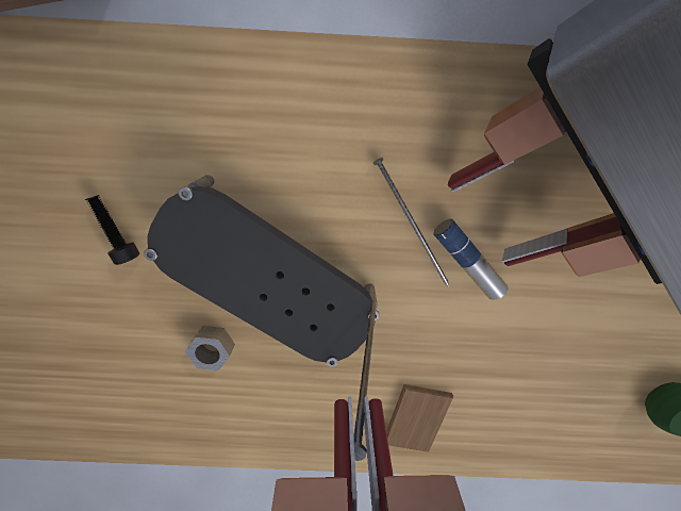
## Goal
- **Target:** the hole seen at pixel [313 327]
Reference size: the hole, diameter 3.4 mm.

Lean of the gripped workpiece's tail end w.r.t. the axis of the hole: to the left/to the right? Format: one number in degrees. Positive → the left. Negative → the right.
8
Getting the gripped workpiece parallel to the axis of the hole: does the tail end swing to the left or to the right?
right
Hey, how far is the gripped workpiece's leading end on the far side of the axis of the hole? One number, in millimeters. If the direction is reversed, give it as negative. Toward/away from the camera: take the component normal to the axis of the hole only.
-16
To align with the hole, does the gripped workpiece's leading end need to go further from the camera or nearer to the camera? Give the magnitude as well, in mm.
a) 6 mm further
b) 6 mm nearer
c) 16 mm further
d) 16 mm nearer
c
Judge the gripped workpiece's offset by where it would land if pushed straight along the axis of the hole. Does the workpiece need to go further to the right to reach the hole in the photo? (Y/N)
N
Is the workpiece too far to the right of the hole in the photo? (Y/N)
Y
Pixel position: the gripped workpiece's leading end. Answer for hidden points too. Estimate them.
(374, 300)
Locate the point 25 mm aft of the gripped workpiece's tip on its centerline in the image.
(369, 337)
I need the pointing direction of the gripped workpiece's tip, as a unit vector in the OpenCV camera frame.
[0.14, -0.39, 0.91]
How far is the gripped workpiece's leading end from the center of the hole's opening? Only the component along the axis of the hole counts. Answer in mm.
4 mm
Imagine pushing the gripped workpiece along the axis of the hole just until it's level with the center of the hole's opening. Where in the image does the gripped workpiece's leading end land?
(373, 295)
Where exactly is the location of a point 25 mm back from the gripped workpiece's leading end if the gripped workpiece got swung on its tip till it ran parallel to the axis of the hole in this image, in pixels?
(380, 337)
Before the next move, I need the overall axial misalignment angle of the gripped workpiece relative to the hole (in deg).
8
